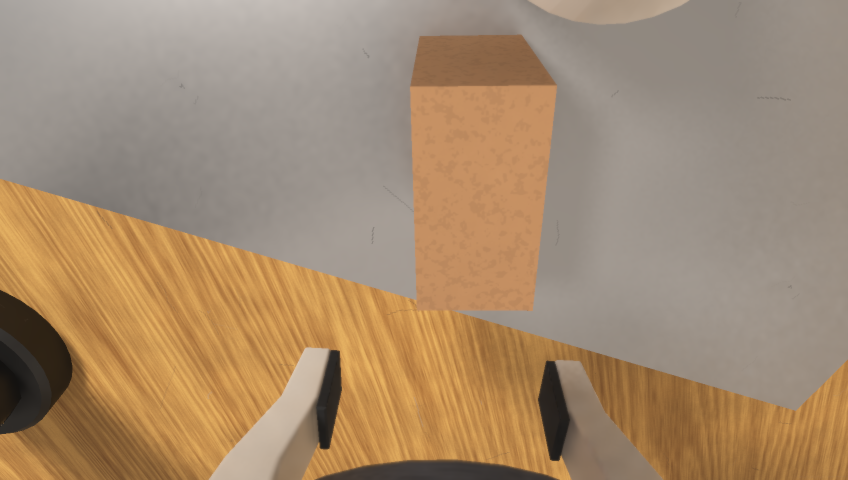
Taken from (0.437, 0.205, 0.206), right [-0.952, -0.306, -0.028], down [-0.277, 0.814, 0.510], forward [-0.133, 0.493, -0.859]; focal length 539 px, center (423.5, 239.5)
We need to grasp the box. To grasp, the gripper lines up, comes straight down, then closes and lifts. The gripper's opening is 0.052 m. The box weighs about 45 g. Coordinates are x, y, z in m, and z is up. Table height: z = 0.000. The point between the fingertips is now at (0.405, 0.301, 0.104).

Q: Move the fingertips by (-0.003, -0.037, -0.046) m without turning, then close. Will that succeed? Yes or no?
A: Yes
